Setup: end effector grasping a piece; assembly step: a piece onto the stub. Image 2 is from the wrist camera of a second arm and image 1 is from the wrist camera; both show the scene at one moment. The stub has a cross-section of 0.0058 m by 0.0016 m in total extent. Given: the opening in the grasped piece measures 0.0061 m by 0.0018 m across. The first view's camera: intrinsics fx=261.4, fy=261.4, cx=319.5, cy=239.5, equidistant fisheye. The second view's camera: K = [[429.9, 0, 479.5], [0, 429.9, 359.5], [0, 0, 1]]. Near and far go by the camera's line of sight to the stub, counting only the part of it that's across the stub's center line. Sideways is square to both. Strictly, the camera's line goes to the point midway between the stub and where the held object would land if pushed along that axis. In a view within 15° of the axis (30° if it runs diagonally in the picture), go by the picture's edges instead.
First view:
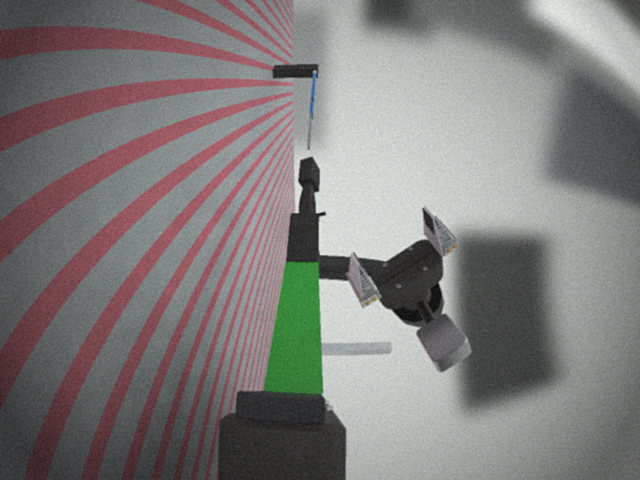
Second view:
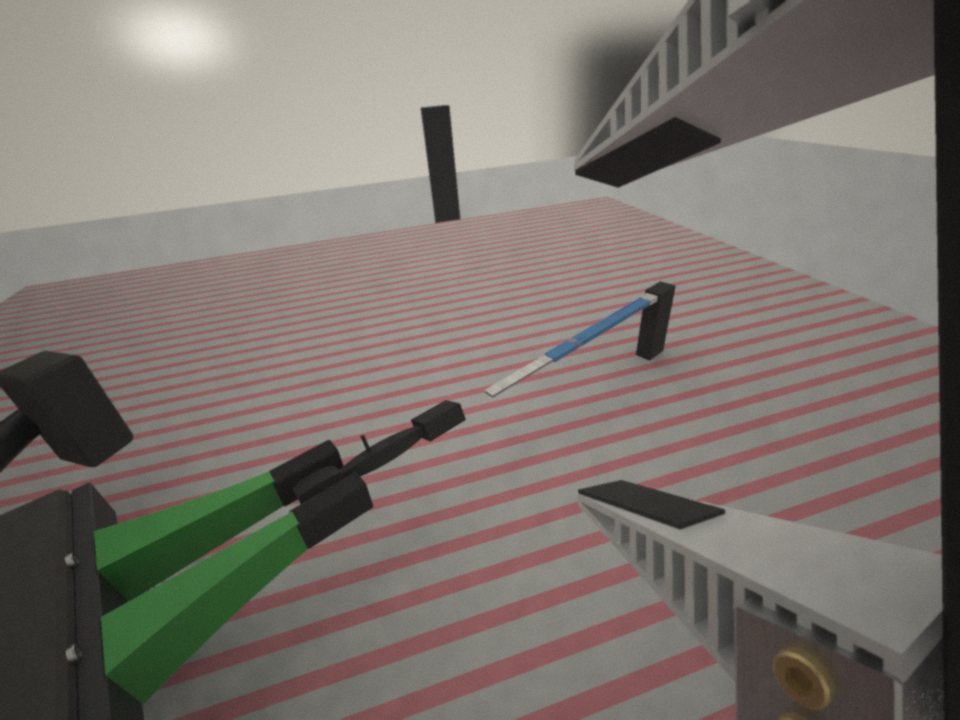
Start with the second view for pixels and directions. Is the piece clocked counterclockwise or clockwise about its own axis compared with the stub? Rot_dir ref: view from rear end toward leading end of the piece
counterclockwise
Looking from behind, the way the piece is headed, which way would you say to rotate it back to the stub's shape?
Clockwise.
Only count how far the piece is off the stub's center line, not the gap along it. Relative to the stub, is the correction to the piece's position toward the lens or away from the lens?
Away from the lens
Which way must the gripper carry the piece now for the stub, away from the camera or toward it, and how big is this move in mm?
Away from the camera, 1.3 mm.
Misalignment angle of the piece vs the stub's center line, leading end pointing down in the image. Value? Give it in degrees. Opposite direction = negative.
0
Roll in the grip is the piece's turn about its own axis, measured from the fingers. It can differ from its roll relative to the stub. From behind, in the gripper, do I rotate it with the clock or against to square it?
with
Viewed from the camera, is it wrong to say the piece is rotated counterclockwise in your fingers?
No
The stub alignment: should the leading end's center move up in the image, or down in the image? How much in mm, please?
down, 1.5 mm
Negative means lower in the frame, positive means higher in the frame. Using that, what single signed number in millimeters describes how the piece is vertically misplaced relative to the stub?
+1.5 mm
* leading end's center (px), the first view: [310, 164]
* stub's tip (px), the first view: [308, 146]
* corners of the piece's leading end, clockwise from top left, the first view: [299, 159], [312, 155], [320, 170], [308, 173]
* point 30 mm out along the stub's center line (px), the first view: [306, 176]
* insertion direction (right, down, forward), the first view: [0.02, -0.85, 0.53]
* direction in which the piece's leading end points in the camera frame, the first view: [0.02, -0.84, 0.54]
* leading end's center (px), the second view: [455, 409]
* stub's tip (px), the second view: [488, 394]
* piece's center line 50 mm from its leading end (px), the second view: [354, 468]
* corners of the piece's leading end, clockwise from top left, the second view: [445, 399], [460, 402], [466, 420], [451, 416]
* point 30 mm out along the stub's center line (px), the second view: [437, 424]
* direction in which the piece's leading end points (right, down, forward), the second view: [0.76, -0.40, 0.51]
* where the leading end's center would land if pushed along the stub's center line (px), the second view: [488, 390]
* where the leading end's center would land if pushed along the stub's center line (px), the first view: [311, 146]
